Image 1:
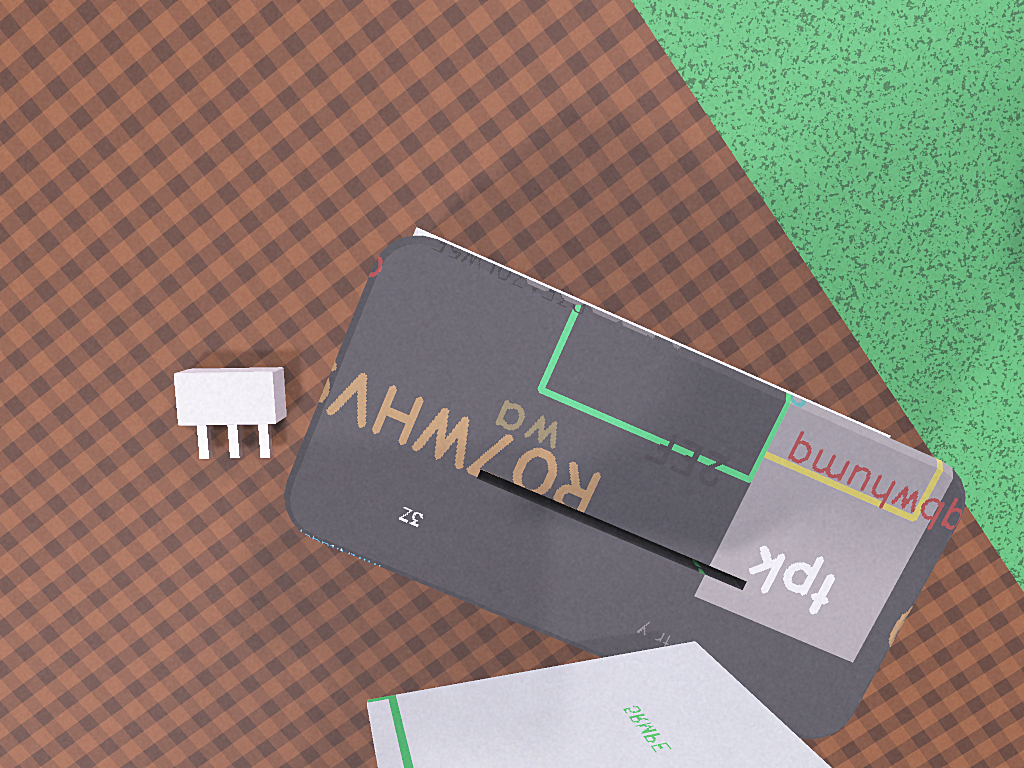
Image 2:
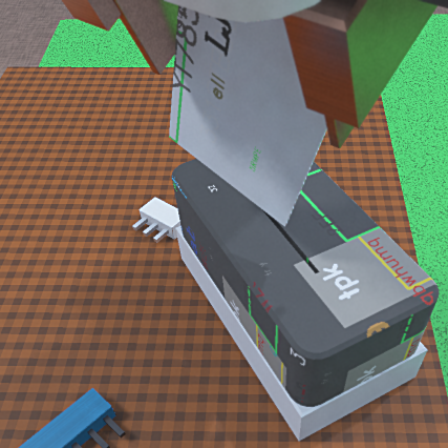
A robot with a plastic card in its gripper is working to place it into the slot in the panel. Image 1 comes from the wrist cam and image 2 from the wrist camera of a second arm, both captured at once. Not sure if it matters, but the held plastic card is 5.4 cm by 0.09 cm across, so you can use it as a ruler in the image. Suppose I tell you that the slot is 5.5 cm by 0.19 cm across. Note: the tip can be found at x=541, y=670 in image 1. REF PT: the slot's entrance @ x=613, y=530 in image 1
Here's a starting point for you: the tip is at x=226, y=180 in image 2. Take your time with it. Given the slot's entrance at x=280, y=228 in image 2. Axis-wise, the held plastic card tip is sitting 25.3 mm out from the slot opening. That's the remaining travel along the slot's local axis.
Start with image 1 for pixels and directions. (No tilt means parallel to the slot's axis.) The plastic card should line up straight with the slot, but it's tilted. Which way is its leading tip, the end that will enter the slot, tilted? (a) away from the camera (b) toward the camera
b
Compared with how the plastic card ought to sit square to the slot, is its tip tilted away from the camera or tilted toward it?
Toward it
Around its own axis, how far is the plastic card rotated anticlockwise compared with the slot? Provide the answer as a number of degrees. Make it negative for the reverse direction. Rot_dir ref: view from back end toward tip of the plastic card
24
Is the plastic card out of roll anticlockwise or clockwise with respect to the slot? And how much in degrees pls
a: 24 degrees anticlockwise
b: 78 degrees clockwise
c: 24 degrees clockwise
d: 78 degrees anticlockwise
a
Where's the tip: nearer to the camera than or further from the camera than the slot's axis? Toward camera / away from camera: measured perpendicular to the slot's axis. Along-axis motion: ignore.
further
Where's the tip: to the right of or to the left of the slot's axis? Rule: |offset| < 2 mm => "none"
left
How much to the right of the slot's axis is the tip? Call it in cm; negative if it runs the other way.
-1.68
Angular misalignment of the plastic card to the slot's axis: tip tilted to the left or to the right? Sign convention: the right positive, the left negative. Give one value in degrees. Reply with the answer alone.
-16
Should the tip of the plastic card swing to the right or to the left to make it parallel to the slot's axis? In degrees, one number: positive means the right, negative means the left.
16
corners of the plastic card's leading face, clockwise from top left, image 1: x=376, y=697, x=687, y=642, x=686, y=647, x=376, y=703
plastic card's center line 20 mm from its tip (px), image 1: x=591, y=750
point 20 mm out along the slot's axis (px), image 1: x=629, y=573
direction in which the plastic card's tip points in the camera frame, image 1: [-0.29, -0.15, 0.95]
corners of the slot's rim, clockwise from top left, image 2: x=246, y=191, x=250, y=189, x=319, y=271, x=314, y=273
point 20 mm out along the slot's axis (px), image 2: x=281, y=188
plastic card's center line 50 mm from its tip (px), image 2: x=254, y=58
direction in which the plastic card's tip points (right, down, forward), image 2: [-0.22, 0.42, 0.88]
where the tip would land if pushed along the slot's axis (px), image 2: x=231, y=232
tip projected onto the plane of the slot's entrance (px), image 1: x=536, y=599
